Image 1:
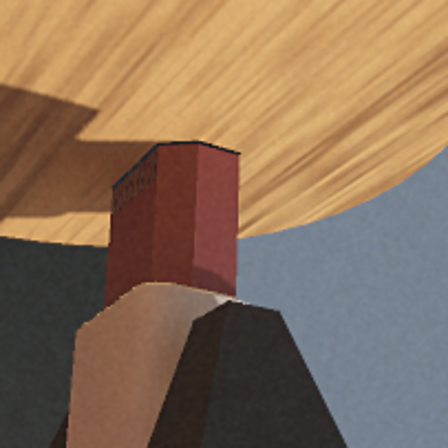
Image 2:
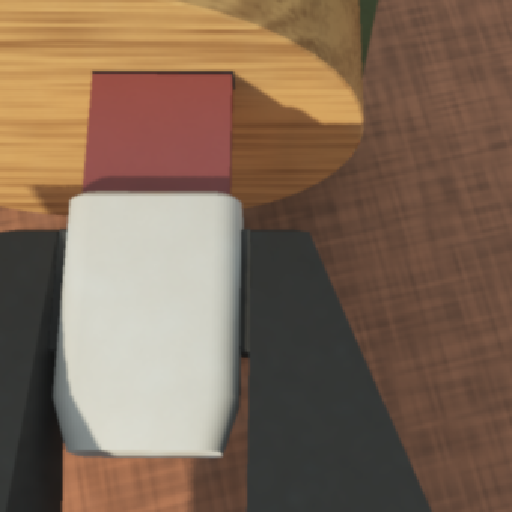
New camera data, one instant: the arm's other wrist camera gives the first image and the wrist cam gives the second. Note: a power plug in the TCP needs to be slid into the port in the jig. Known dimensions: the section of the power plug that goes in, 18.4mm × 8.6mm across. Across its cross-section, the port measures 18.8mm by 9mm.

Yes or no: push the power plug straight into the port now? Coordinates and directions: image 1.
Yes. It's lined up and straight, so guide it straight in.
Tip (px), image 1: (169, 176)
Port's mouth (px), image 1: (168, 175)
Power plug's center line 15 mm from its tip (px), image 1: (162, 296)
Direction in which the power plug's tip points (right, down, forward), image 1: [0.00, -0.93, 0.38]
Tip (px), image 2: (165, 87)
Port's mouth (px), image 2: (166, 85)
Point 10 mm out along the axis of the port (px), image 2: (162, 153)
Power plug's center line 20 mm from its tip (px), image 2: (158, 227)
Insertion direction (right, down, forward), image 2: [0.00, -0.93, 0.37]
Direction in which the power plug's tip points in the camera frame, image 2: [0.00, -0.93, 0.37]
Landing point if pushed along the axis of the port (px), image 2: (165, 85)
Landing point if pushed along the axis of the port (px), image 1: (169, 175)
